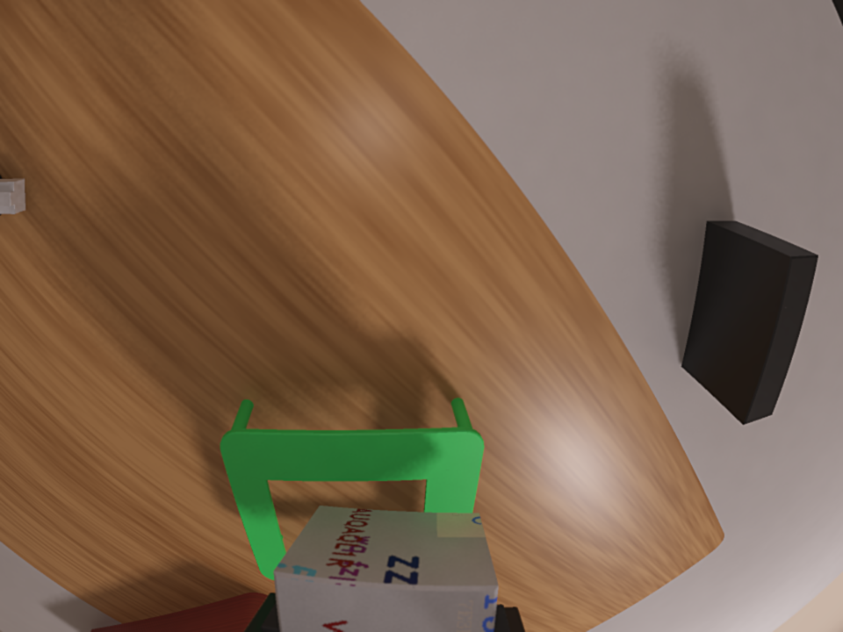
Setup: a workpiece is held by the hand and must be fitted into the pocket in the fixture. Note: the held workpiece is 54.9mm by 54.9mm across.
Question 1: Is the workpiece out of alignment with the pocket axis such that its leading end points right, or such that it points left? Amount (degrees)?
Right, 9°
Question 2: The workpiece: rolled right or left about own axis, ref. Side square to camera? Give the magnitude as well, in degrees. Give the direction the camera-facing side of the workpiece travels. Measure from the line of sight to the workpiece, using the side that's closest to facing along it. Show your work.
Across its leading end, its midline runs from (325, 571) to (471, 579)
Square to the camera, that would run from (325, 564) to (470, 585)
So it's rolled about 7° left
Answer: Left, 7°
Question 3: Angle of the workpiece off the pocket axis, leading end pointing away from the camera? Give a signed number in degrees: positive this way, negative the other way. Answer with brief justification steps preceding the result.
If it were straight, the workpiece would be seen about 58° from end-on
It's seen about 31° from end-on
Its tail end leans 58 - 31 = 27° towards the camera, so its leading end points away from the camera
Answer: 27
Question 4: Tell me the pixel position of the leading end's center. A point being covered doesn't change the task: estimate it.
(397, 577)
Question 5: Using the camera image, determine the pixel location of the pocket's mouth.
(350, 531)
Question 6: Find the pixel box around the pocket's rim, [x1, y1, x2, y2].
[265, 479, 427, 568]
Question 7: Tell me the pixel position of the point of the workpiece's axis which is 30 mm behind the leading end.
(390, 624)
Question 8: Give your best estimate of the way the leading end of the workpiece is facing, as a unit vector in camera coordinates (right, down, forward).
[0.03, 0.06, 1.00]
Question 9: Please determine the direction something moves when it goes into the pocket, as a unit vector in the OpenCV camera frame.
[-0.11, -0.41, 0.91]
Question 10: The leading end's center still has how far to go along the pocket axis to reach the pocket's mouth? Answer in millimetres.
23.1 mm
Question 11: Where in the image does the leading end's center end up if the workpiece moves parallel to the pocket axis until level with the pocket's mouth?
(393, 529)
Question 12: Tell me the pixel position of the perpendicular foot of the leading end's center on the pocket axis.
(350, 579)
